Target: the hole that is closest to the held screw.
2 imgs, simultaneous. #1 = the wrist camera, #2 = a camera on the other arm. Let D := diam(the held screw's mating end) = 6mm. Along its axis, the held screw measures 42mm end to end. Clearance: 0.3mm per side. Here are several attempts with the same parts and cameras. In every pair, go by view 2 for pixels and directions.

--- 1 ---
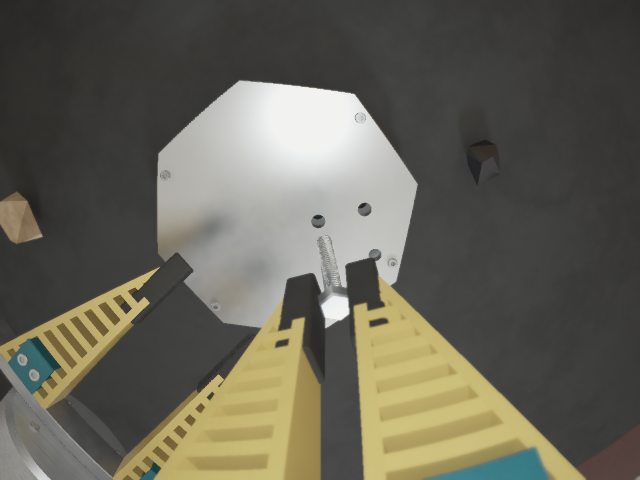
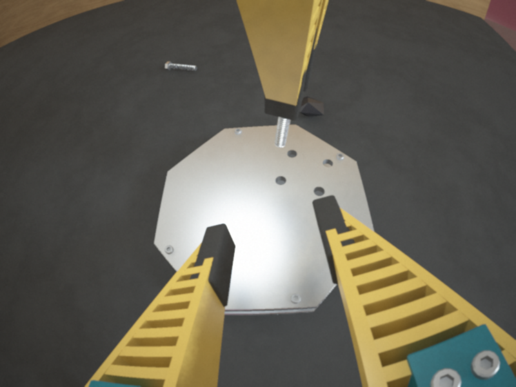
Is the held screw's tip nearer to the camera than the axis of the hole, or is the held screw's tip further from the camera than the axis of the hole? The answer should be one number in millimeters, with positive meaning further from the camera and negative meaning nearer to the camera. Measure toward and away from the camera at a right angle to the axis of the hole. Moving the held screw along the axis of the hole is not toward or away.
2.1

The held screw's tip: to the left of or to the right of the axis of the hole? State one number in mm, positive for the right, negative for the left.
-0.2
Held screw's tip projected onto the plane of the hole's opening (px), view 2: (280, 177)
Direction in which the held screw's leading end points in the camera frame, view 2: [-0.07, 0.52, 0.85]
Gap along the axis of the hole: 29.9 mm

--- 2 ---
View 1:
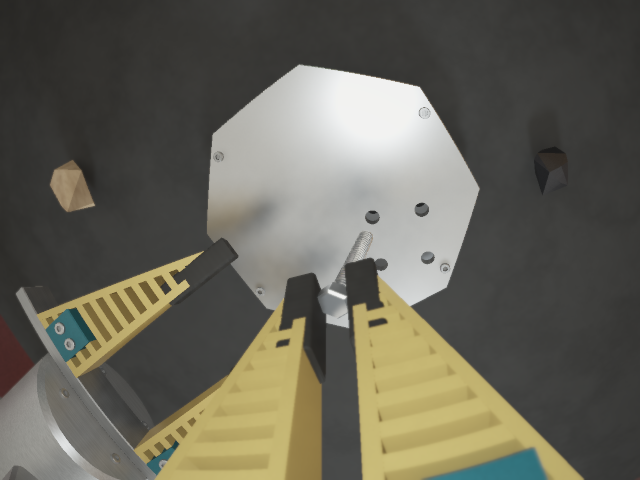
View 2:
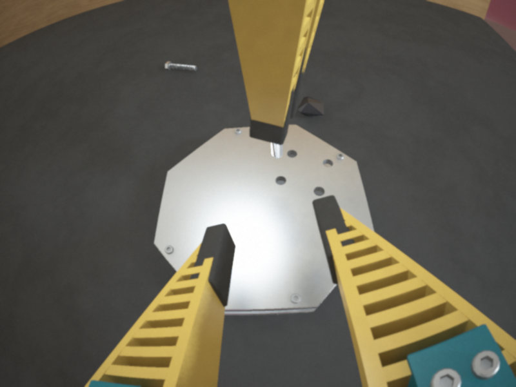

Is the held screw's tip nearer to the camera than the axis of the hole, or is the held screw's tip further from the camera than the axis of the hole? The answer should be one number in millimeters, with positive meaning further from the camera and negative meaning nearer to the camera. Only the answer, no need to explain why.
-0.9

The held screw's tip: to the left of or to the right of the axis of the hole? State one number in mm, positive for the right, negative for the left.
-1.7
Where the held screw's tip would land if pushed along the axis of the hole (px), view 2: (277, 181)
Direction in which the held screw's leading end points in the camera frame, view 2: [0.06, 0.37, 0.93]
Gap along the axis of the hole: 25.2 mm

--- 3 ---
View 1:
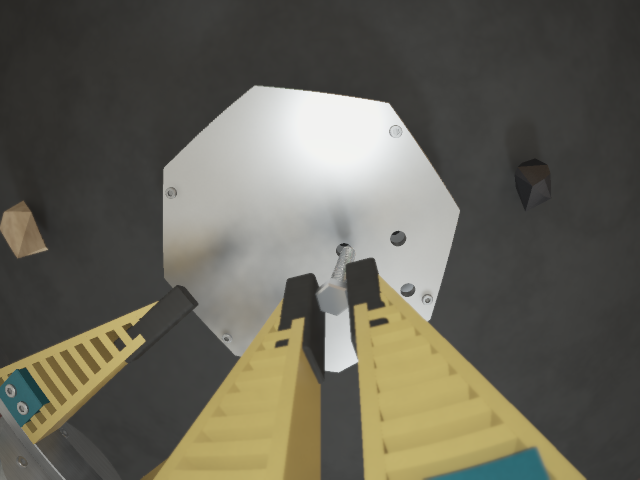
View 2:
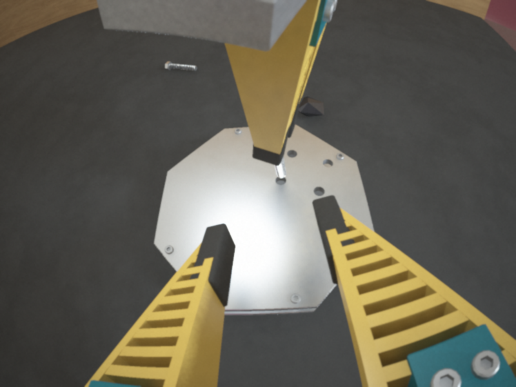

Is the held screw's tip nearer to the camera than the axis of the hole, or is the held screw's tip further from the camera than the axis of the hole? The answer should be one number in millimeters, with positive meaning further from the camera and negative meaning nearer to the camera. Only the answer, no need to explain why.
1.7

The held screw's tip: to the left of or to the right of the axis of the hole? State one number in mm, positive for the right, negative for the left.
0.4
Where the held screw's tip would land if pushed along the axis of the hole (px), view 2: (281, 178)
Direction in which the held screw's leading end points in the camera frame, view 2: [0.16, 0.49, 0.86]
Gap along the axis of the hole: 4.2 mm

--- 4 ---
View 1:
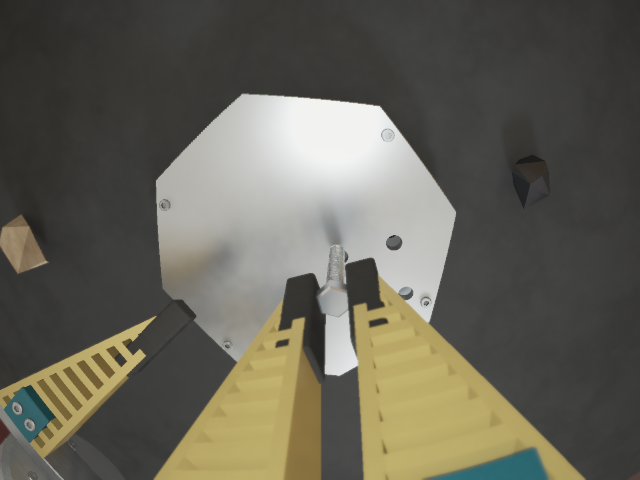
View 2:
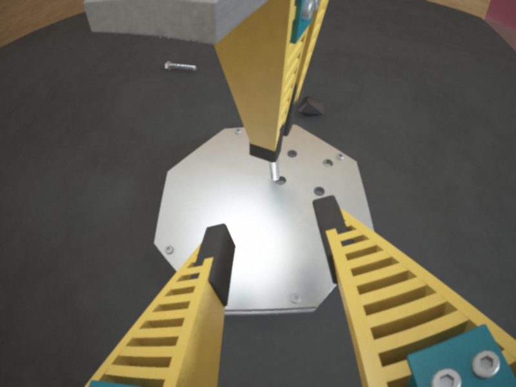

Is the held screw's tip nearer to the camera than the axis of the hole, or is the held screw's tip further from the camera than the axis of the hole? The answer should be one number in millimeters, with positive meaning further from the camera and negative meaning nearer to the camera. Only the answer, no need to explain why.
1.1

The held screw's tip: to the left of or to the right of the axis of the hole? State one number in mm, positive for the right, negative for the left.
-3.6
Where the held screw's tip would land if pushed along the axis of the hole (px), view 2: (274, 179)
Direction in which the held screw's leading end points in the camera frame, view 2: [0.08, 0.57, 0.82]
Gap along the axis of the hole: 2.1 mm

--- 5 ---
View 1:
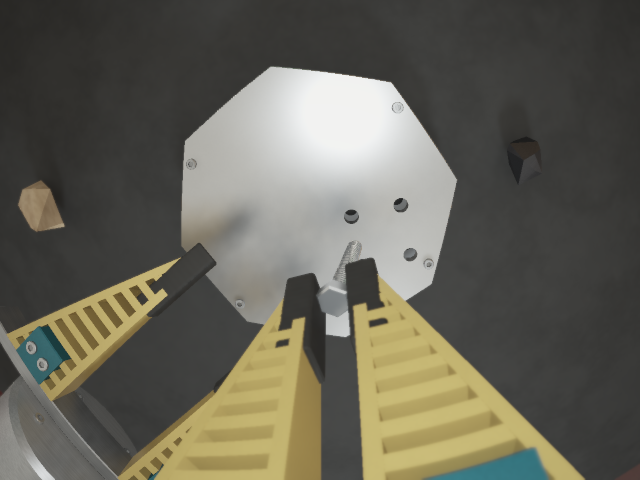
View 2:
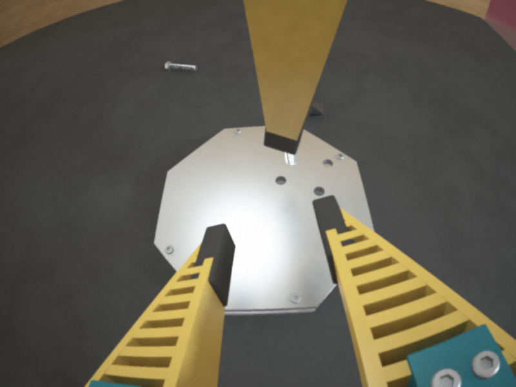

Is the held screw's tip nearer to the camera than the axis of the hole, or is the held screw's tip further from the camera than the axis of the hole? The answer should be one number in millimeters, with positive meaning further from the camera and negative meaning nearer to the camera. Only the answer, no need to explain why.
-2.5

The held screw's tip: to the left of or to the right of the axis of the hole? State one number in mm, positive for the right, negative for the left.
5.9
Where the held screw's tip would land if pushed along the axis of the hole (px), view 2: (290, 184)
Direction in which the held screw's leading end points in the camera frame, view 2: [0.12, 0.40, 0.91]
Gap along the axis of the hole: 21.2 mm

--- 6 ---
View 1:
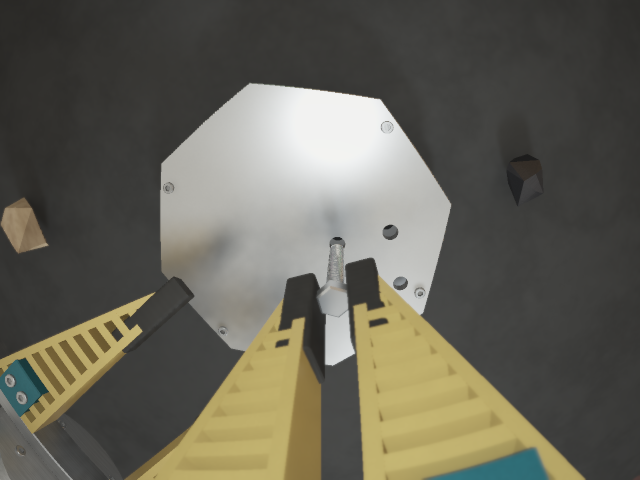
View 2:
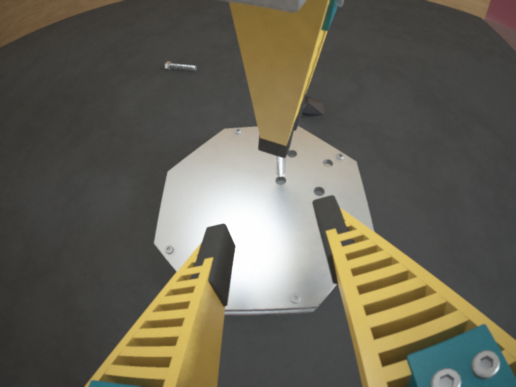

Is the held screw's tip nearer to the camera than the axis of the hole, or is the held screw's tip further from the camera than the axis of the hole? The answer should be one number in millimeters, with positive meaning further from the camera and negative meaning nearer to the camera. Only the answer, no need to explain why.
0.0

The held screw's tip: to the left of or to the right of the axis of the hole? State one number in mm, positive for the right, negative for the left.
0.0
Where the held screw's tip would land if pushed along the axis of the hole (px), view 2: (280, 180)
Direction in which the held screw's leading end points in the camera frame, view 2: [0.06, 0.56, 0.83]
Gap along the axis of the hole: 7.5 mm
